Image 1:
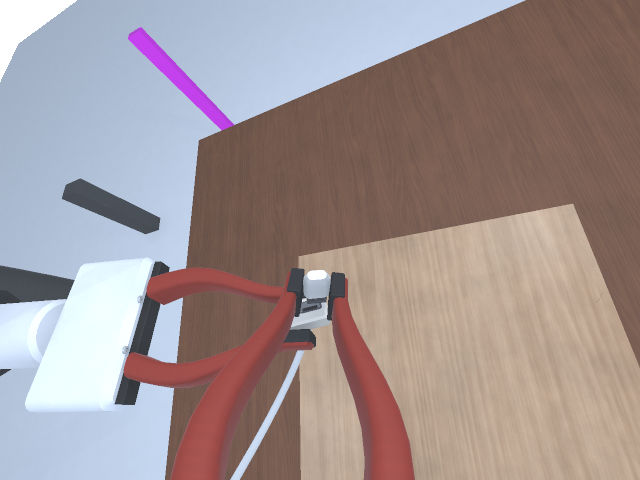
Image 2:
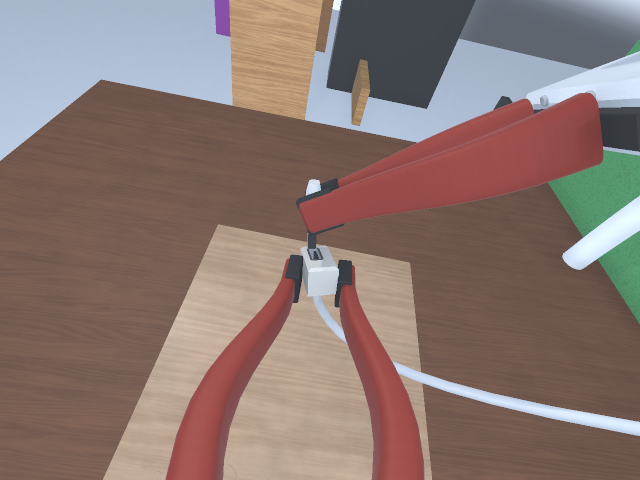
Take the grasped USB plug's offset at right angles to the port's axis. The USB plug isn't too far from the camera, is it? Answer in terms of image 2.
Yes, it is.
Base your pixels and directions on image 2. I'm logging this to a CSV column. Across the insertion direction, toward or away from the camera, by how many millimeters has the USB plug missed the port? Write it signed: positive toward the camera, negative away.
-4.4
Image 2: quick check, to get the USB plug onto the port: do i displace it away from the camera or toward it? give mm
toward the camera, 4.4 mm
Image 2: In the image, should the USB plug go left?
No
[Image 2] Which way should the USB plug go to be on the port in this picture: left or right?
right
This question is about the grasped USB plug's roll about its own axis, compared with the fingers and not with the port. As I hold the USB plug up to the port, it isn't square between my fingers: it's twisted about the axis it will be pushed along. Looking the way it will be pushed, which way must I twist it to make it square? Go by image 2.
Clockwise
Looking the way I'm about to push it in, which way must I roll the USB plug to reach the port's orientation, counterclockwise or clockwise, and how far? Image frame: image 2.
Counterclockwise, 8.7°.
